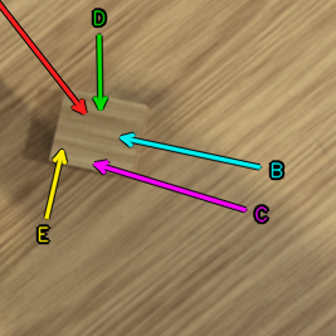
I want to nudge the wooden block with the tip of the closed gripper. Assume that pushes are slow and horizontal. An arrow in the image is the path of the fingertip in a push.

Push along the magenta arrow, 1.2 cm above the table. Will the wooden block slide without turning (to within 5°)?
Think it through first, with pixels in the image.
The push goes from (244, 209) to (95, 164).
In the image, it goes mostly left.
The center of mass is at (100, 134).
The push's line passes below the center of mass.
Pushing left, below the center of mass, turns it clockwise.
Answer: No.
